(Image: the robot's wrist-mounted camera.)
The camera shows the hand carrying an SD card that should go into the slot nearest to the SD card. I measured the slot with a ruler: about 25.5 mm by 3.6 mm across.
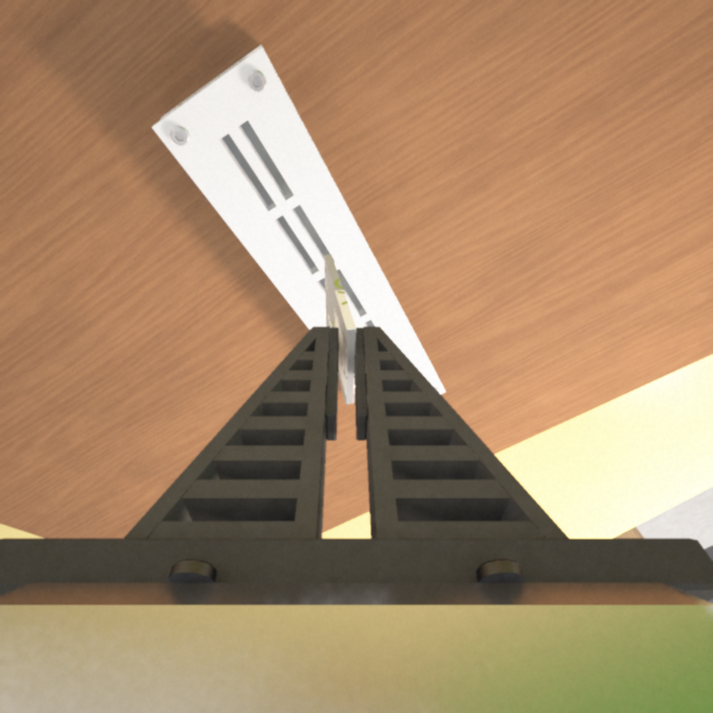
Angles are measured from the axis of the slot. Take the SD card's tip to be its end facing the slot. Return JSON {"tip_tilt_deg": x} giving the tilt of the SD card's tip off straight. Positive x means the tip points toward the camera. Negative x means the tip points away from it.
{"tip_tilt_deg": 3}
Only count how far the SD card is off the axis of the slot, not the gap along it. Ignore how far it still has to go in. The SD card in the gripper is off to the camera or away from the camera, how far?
To the camera, 1.0 mm.
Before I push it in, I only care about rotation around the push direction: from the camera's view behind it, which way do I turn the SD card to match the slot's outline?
Counterclockwise
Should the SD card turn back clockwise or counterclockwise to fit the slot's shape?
counterclockwise
